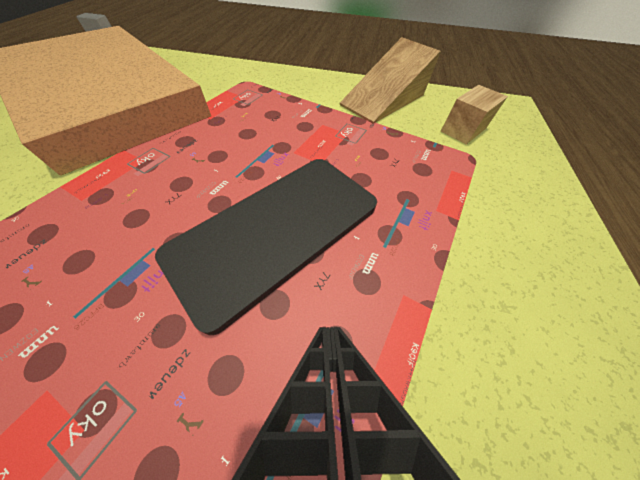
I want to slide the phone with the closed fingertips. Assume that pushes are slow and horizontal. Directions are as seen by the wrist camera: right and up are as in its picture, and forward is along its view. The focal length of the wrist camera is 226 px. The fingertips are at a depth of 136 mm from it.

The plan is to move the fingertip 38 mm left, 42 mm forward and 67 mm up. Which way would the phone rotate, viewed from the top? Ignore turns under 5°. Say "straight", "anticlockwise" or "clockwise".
straight

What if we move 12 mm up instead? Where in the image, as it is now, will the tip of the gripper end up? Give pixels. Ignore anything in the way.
(330, 312)
